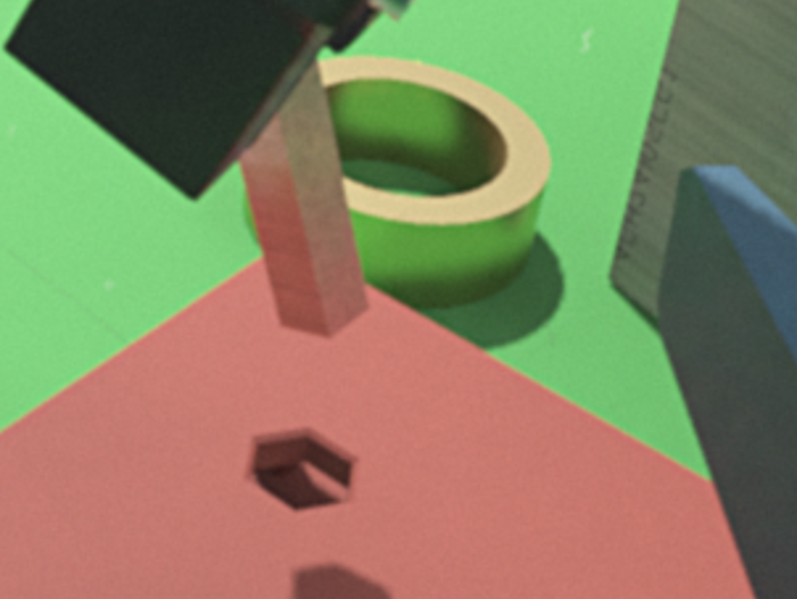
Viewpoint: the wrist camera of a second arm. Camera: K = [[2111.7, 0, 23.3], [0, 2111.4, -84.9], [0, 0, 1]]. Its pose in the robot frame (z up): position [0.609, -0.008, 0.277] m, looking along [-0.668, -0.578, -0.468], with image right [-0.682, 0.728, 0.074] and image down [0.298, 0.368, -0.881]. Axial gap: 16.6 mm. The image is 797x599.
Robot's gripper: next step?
Swing the grasped hexagonal piece's back end 13° to the right and 20° further from the camera, pivoting on its lower end. Roll it 17° clockwise, as seen from its back end. Shift the grasped hexagonal piece 1 mm to the right and 1 mm further from the camera. Then guide it straight in.

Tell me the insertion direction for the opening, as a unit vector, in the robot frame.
[0.00, 0.00, -1.00]

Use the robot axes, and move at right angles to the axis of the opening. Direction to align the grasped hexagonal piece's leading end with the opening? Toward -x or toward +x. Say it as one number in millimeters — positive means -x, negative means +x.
+1

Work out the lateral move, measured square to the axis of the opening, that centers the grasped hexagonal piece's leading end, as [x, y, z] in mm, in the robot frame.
[-1.1, 0.3, 0.0]

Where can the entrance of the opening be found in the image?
(302,468)

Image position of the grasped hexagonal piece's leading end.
(320,299)

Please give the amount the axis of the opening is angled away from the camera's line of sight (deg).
49°

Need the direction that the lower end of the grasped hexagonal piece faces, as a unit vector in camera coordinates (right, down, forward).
[0.23, 0.70, 0.68]

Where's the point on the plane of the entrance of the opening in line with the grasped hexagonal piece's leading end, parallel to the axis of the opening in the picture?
(290,472)
